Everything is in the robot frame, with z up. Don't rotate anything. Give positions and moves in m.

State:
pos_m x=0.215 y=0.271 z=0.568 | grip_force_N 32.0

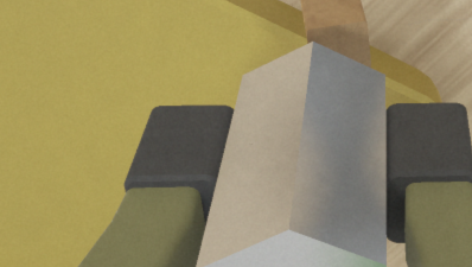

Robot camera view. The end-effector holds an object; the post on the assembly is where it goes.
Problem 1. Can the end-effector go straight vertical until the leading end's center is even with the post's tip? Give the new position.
x=0.215 y=0.271 z=0.555
